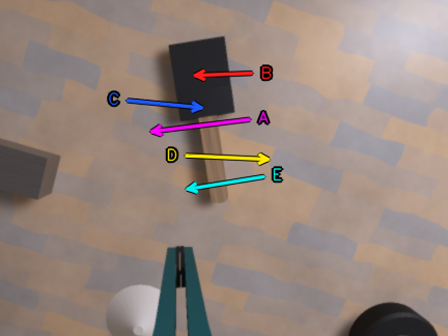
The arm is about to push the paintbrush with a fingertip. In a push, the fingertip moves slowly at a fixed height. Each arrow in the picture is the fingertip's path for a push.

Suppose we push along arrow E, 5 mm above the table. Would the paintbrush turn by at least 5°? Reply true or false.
true

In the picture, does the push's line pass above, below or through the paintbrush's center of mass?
Below it

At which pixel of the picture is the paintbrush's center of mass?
(205, 108)

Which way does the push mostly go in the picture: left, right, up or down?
left
